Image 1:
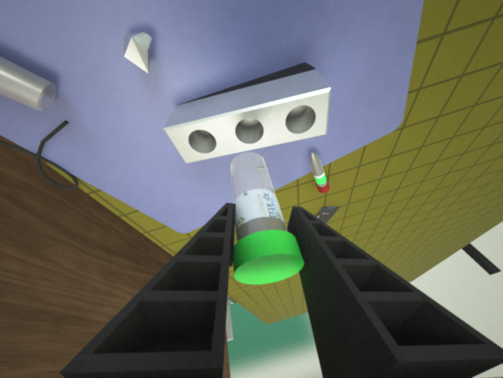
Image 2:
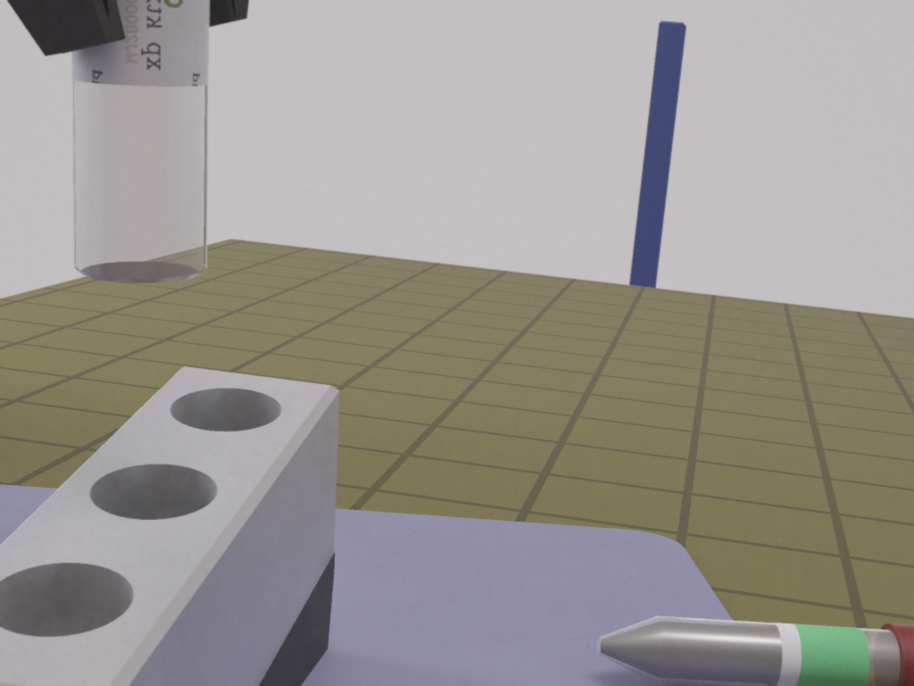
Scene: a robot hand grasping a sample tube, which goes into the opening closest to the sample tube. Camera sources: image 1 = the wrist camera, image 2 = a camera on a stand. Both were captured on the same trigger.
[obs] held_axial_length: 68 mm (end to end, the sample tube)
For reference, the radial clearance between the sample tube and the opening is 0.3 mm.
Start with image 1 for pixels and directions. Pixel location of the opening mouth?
(249, 131)

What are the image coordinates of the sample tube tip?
(247, 166)

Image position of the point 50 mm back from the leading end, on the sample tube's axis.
(261, 232)

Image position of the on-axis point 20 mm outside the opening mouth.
(249, 146)

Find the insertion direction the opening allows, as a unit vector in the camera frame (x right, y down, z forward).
[-0.03, -0.74, 0.67]

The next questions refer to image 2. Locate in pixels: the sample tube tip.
(140, 271)

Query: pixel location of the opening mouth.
(154, 490)

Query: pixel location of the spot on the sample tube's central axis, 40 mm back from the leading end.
(140, 41)

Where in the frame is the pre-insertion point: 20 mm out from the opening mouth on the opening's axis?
(152, 392)

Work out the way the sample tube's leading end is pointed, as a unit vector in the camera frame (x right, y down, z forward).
[-0.05, 0.97, 0.23]

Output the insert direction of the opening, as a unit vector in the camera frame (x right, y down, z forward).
[-0.06, 0.93, 0.35]

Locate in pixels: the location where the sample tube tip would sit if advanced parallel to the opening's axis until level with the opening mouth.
(144, 493)

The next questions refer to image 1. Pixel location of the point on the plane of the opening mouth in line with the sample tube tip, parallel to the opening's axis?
(247, 130)

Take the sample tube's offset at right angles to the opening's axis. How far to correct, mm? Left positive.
-1.8 mm

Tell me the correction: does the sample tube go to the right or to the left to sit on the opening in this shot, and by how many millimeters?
To the right, 1.8 millimeters

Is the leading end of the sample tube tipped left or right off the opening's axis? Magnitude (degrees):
left, 7 degrees

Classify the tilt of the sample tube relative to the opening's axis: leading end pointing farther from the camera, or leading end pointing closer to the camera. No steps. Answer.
farther

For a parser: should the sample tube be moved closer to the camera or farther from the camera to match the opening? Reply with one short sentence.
It should be moved farther from the camera.

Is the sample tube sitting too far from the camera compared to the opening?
No

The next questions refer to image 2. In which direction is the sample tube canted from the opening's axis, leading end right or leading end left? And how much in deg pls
left, 1 degree
